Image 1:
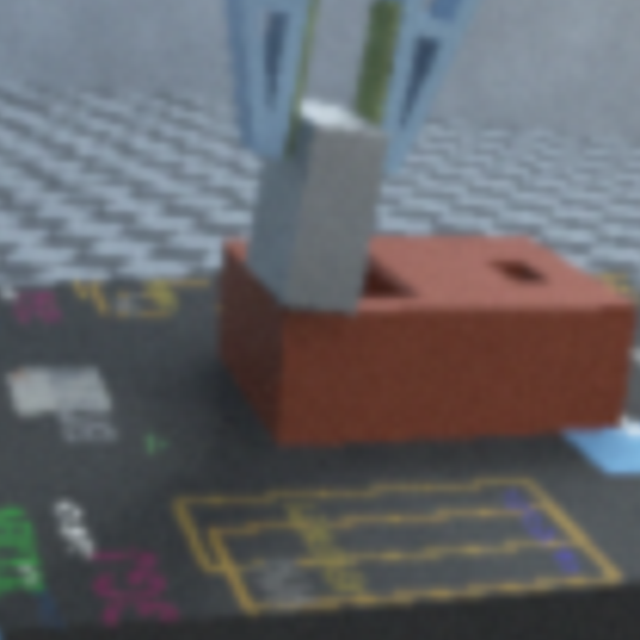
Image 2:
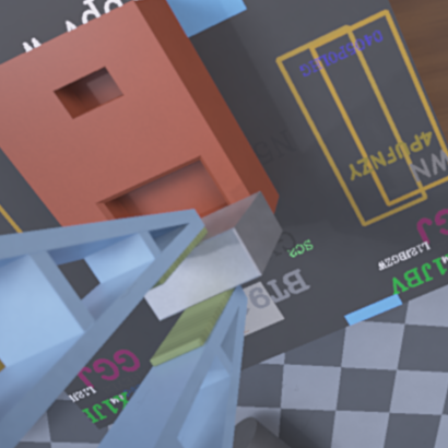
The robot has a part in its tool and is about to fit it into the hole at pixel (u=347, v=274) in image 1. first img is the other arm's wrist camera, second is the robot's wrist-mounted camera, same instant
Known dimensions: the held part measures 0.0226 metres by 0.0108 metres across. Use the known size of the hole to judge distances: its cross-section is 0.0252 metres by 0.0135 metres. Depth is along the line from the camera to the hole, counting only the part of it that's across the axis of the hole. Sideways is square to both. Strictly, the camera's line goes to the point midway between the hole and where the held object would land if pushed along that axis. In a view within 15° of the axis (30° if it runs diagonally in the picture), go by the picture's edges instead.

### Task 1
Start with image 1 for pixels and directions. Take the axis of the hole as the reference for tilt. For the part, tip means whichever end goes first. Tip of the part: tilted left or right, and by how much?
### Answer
Left by 7°

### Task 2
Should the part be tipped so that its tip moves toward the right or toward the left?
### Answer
Its tip should move toward the right.

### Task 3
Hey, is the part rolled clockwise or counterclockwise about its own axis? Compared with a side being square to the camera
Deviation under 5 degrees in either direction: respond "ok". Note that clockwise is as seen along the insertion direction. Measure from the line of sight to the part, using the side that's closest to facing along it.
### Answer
Counterclockwise
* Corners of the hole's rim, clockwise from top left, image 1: [285, 253], [363, 252], [415, 296], [329, 298]

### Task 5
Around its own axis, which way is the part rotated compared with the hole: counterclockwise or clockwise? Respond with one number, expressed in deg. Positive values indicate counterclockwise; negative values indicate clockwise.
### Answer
1
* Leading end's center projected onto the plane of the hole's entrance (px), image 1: [297, 294]
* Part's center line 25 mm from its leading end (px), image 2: [196, 273]
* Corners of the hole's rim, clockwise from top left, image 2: [101, 205], [199, 161], [229, 210], [136, 251]
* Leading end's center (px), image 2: [229, 229]
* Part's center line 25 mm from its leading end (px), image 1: [327, 120]
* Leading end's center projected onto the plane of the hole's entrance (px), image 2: [230, 228]

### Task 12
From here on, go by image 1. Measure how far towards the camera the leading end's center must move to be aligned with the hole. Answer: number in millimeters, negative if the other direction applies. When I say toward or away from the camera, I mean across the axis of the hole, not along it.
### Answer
-13.1
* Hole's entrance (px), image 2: [166, 207]

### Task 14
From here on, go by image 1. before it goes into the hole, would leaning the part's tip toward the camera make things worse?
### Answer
yes

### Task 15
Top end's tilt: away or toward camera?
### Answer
away
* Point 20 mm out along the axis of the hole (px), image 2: [136, 249]
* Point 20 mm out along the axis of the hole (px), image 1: [355, 146]

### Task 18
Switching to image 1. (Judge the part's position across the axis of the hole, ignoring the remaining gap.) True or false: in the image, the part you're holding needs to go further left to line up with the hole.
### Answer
False

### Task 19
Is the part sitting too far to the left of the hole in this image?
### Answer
Yes
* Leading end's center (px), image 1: [297, 288]

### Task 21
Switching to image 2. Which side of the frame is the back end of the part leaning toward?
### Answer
Left

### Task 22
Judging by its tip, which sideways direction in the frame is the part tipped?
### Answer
Right
